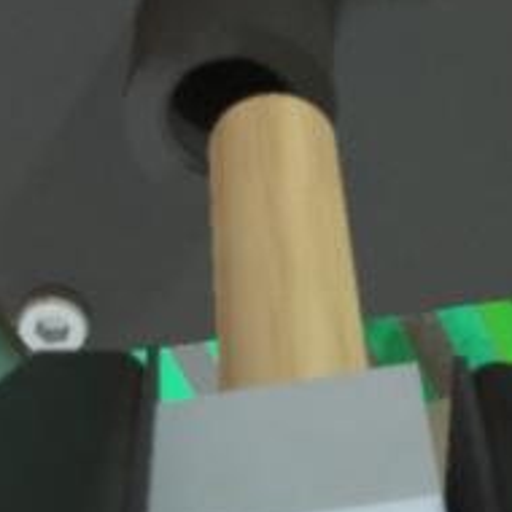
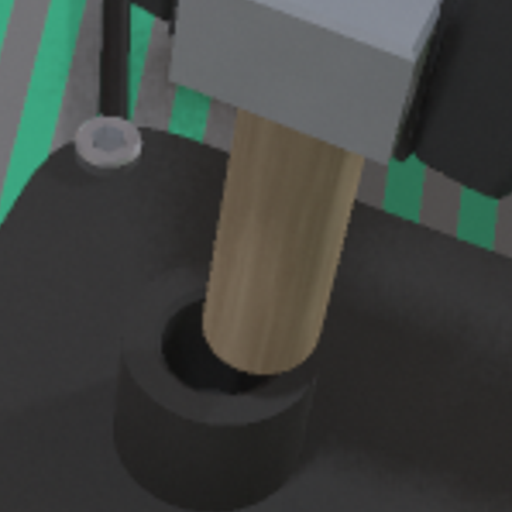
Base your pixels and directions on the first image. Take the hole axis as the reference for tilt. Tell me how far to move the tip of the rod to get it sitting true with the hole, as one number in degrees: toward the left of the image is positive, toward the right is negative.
-2°

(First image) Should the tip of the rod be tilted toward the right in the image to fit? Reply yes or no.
yes

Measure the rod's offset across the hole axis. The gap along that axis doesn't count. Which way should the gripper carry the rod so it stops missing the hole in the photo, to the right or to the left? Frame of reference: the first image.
It should carry it to the left.

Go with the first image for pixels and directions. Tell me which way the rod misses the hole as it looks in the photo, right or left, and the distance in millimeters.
Right, 3.2 millimeters

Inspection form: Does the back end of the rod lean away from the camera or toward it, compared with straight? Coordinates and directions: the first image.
The back end leans 3° away from the camera.

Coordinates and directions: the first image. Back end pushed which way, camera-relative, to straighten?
Toward the camera.
